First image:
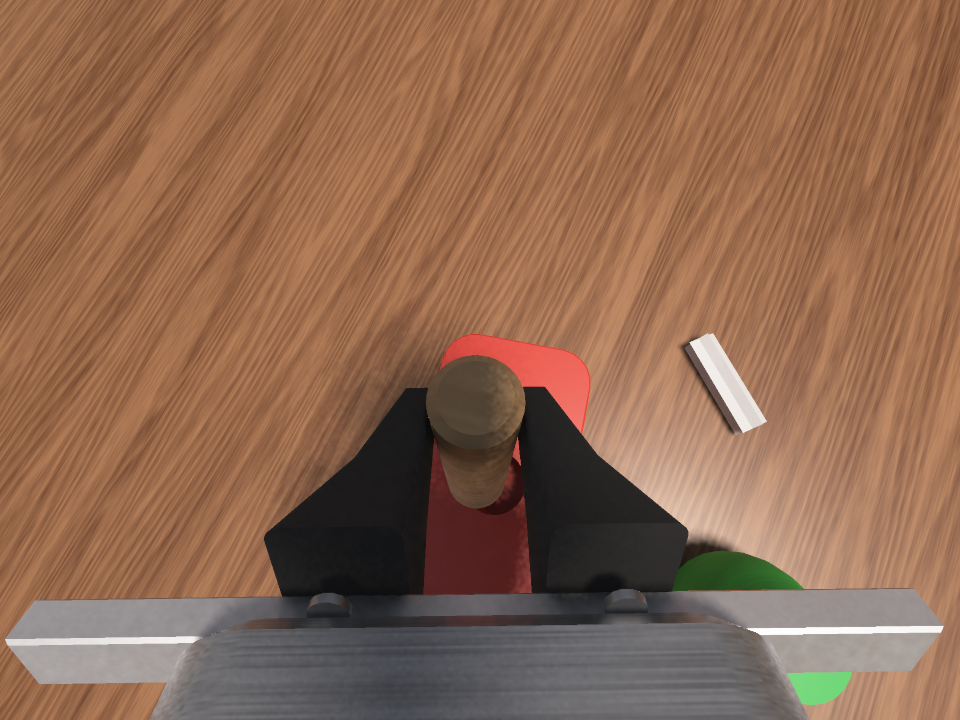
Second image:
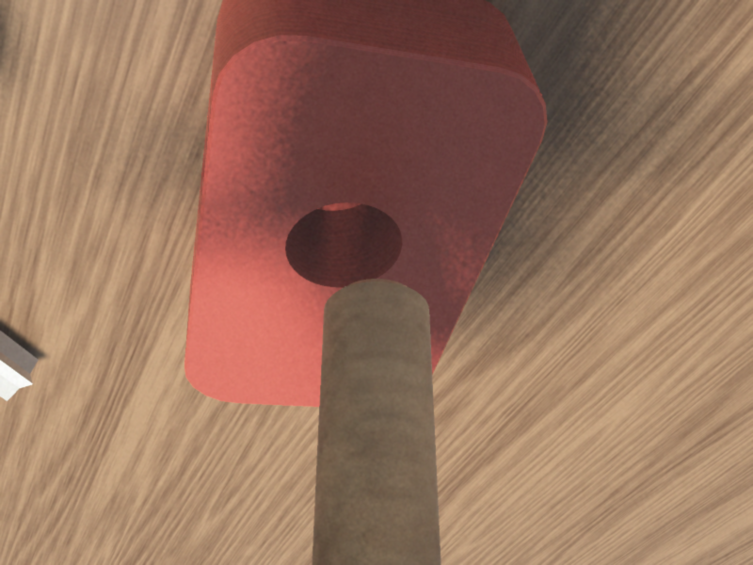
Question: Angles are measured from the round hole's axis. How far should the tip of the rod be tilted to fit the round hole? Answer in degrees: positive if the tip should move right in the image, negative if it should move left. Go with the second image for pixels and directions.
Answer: -7°
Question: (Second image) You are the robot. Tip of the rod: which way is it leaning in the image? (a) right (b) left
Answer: a
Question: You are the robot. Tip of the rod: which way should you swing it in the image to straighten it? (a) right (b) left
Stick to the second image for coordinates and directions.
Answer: b
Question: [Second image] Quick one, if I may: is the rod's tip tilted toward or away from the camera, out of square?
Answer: Toward
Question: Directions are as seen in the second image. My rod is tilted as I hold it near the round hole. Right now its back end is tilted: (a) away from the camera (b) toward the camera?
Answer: a
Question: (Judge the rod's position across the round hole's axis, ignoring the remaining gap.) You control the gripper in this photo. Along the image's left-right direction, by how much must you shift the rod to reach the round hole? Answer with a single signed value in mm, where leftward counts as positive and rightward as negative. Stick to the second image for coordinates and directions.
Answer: +4 mm
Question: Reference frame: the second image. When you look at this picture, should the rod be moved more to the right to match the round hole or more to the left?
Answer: left
